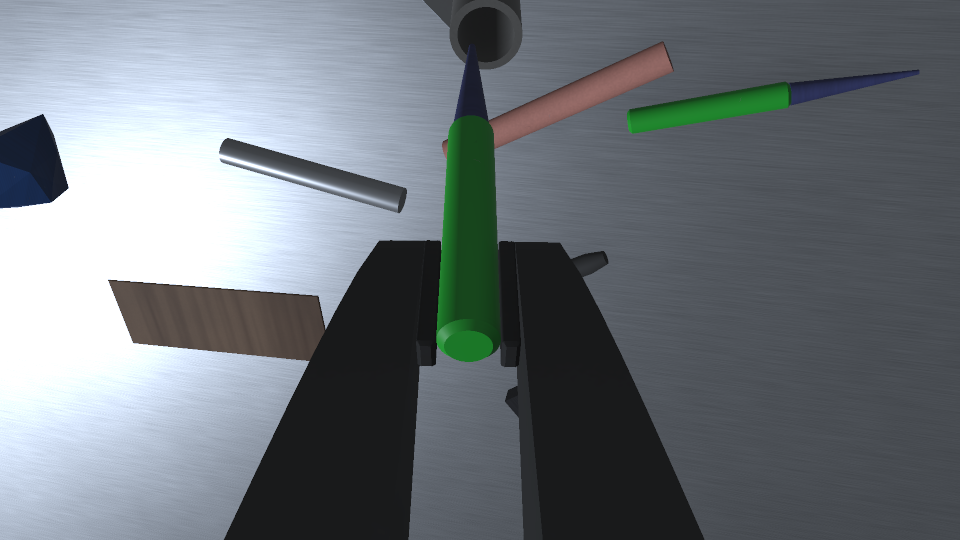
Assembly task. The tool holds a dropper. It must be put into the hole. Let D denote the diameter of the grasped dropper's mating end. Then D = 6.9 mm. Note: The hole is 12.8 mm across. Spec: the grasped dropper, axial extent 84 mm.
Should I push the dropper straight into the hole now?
No. Shift the dropper 2.9 mm right. Then push it straight in.

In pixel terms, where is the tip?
x=472, y=46

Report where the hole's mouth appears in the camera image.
x=485, y=35

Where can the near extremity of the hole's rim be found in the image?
x=487, y=6

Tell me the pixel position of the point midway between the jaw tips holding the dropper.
x=469, y=251

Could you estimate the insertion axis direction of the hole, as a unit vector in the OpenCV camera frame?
[0.01, -0.69, 0.72]

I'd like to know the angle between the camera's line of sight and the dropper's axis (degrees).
25°

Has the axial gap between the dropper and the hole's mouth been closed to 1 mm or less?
No

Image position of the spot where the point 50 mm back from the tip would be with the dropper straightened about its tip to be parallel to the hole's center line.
x=465, y=184

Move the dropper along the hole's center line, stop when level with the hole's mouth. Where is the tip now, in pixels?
x=472, y=34

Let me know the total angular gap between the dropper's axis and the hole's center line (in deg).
1°
